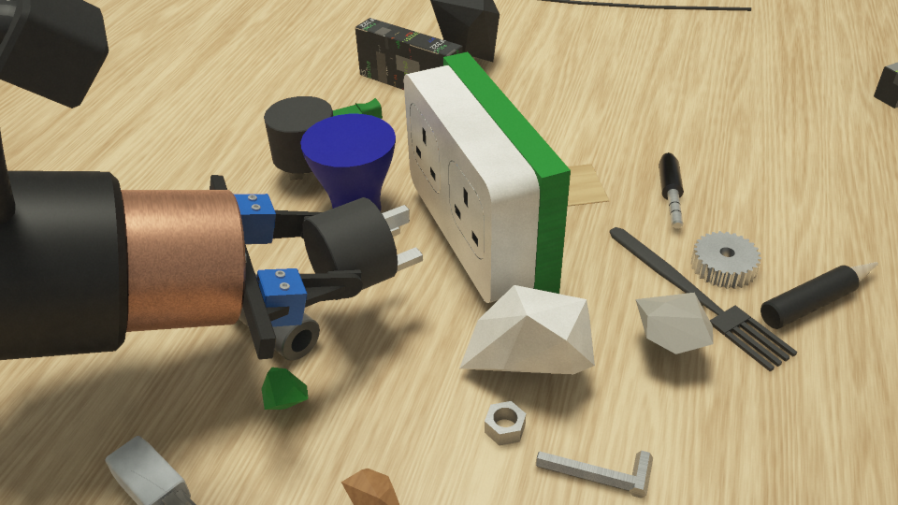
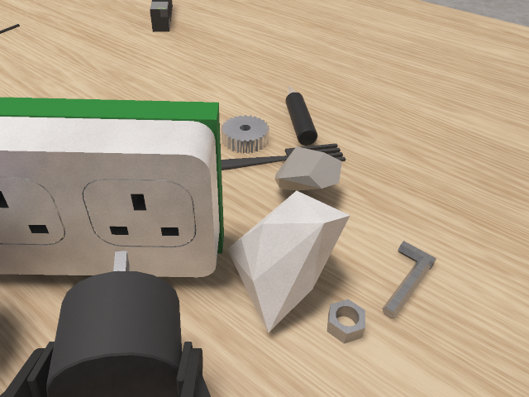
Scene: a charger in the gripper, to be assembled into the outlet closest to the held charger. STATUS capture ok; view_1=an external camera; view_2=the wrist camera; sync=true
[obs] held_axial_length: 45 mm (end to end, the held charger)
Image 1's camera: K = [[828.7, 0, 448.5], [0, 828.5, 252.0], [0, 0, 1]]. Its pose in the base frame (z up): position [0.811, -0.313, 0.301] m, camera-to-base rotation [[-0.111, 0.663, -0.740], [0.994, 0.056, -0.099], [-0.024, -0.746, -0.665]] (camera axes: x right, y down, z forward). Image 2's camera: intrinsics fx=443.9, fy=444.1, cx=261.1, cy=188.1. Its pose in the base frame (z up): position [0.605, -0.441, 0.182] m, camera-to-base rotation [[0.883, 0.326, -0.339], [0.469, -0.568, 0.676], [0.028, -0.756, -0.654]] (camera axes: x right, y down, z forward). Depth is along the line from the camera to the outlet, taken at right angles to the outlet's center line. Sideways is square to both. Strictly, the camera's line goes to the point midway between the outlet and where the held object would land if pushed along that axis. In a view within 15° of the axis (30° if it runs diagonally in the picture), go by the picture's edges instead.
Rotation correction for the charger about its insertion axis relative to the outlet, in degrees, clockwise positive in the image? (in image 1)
-3

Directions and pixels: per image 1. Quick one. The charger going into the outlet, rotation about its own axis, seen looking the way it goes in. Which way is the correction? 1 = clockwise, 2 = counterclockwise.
2

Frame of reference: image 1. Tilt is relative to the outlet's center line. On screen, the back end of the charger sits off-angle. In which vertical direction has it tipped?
Down

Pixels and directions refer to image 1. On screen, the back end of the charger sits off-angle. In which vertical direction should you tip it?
Up

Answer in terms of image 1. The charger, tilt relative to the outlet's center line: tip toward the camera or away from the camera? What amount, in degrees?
9° away
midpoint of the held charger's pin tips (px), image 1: (408, 225)
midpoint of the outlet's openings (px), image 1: (465, 209)
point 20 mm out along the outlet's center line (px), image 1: (427, 220)
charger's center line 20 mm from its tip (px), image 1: (370, 240)
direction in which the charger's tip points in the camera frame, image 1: [0.85, -0.36, 0.40]
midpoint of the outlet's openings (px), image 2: (141, 215)
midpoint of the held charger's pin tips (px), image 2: (125, 271)
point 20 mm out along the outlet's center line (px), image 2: (130, 251)
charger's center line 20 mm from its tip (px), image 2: (122, 317)
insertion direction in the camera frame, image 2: [0.00, -0.65, 0.76]
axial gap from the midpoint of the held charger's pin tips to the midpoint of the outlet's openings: 29.6 mm
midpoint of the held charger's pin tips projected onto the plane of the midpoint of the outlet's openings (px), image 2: (141, 215)
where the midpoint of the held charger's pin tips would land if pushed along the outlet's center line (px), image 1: (465, 209)
